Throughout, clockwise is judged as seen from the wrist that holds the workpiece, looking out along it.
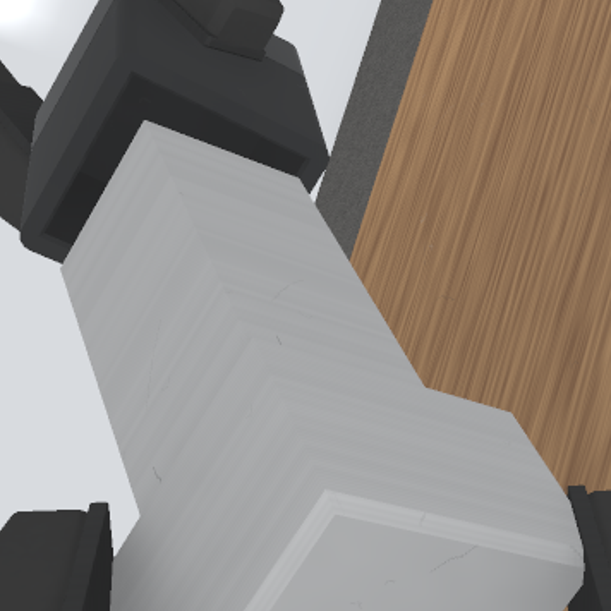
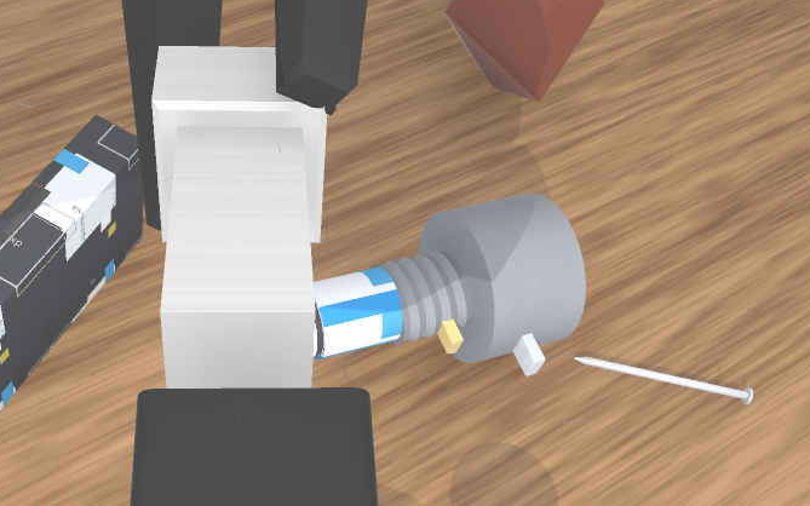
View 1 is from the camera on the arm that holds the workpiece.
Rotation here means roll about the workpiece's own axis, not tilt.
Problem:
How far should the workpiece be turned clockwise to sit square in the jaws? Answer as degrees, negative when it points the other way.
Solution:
-33.0
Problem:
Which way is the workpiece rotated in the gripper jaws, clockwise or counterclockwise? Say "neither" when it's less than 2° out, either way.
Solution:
Clockwise
